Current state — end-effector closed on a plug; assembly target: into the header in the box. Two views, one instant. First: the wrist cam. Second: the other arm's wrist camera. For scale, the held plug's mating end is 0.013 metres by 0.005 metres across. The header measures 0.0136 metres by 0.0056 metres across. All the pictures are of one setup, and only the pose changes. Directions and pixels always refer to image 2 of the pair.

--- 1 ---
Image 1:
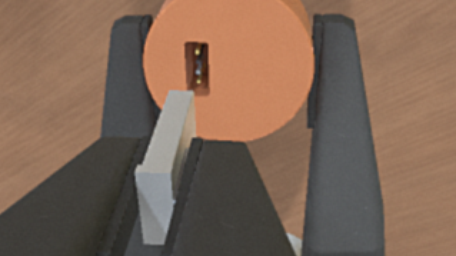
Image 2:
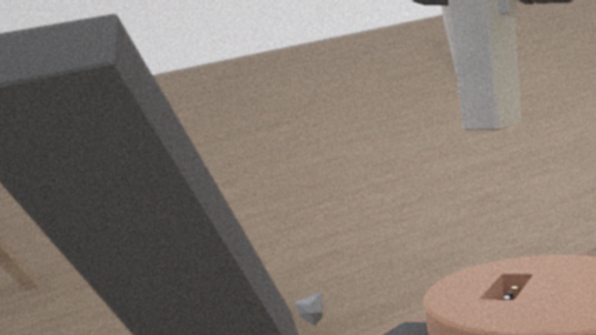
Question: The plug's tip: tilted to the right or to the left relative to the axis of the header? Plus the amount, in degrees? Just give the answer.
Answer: 0°
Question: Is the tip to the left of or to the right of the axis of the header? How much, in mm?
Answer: right, 0.1 mm
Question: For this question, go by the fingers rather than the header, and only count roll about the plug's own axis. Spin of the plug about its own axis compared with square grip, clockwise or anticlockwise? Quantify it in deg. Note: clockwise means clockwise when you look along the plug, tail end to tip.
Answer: 0°
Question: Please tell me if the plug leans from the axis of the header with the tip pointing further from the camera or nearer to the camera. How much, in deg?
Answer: 0°
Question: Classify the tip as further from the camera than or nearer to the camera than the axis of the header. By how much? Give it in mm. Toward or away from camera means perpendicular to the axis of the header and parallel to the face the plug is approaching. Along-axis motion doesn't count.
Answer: nearer, 0.2 mm
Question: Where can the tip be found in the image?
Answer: [494, 127]
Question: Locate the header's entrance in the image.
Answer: [507, 286]

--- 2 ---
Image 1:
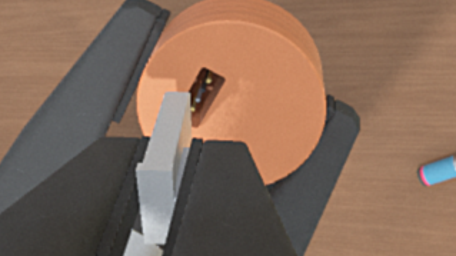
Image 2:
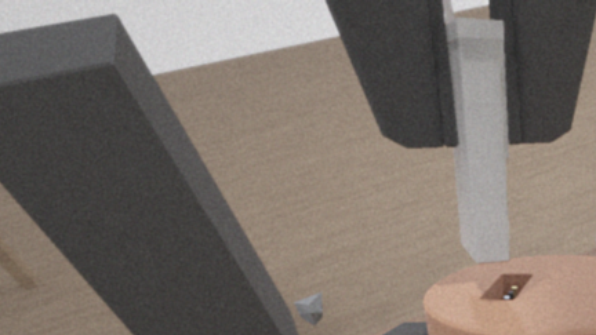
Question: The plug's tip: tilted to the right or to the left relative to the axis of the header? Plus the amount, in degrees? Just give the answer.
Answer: left, 2°
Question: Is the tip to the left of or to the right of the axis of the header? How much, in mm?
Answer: left, 3.0 mm
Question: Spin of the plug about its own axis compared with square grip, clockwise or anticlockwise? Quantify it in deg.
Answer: 0°
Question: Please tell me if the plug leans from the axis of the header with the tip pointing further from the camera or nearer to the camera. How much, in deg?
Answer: nearer, 1°
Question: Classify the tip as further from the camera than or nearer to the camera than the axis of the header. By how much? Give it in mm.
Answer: nearer, 2.5 mm
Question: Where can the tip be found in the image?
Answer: [484, 253]
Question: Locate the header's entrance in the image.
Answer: [507, 286]

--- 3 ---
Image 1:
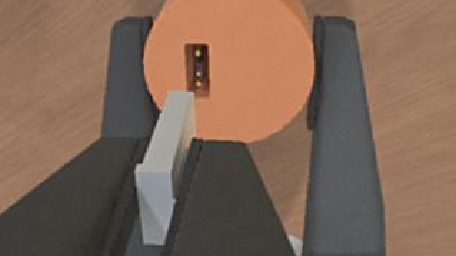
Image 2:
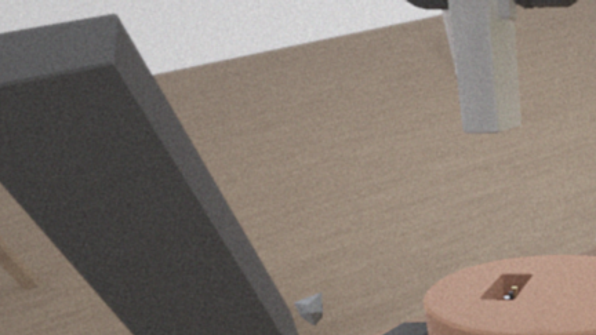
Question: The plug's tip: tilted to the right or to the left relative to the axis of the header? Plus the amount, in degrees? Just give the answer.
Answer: 0°
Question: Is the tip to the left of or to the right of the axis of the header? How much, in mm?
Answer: 0.0 mm
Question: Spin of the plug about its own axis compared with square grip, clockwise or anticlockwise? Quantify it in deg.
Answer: 0°
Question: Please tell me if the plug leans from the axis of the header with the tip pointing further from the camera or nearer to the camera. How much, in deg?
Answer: 0°
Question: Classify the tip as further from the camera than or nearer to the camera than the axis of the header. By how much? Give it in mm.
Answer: 0.0 mm
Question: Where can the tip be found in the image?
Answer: [494, 130]
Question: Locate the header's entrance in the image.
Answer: [507, 286]
